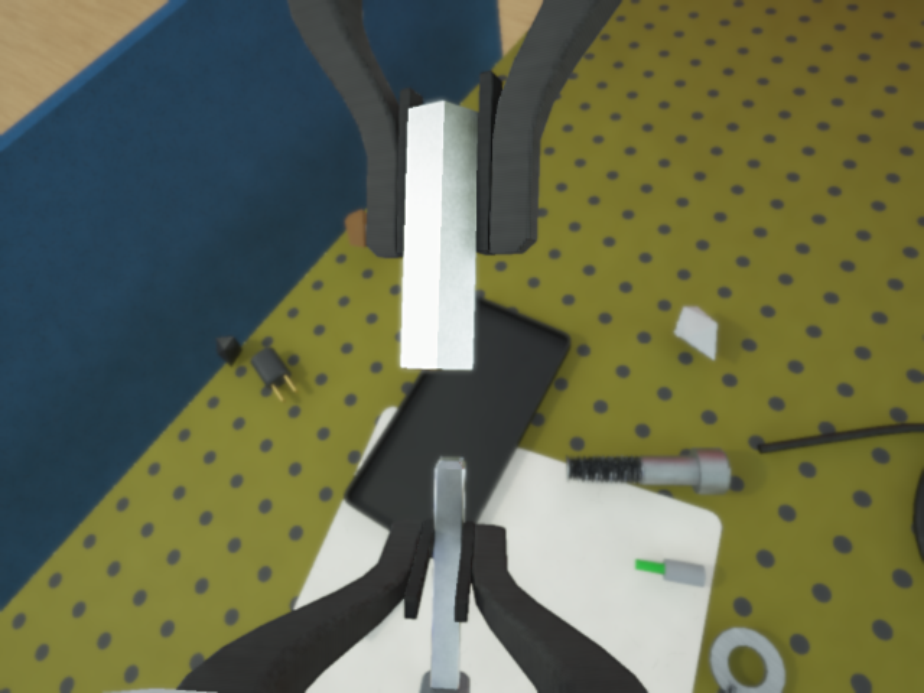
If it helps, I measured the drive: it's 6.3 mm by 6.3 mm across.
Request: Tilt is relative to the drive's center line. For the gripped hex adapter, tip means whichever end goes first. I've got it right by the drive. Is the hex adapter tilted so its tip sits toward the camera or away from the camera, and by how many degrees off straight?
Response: Tip toward the camera, 3°
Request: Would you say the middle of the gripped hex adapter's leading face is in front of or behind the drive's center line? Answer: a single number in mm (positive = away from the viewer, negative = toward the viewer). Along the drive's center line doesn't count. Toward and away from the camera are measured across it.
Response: -27.0
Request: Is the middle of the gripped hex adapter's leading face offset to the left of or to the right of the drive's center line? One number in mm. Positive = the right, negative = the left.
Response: -3.1
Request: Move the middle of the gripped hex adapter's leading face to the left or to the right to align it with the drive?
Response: Right
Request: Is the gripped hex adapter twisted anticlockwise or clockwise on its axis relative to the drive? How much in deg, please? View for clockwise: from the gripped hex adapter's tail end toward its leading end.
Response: 24° clockwise
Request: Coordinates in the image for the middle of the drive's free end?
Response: (450, 459)
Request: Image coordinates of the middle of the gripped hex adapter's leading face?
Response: (437, 368)
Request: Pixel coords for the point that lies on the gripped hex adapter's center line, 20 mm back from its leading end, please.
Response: (440, 249)
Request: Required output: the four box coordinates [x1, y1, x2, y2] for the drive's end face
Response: [438, 455, 463, 462]
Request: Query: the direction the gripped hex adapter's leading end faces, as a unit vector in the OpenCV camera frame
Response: [-0.03, 1.00, -0.01]
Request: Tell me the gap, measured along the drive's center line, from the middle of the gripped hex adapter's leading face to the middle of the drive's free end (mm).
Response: 22.3
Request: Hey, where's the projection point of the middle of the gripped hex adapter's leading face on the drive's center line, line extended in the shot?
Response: (453, 358)
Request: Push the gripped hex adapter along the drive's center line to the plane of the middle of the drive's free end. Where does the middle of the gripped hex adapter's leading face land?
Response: (433, 499)
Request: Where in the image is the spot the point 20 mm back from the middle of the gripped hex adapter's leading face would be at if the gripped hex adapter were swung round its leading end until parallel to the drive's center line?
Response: (439, 248)
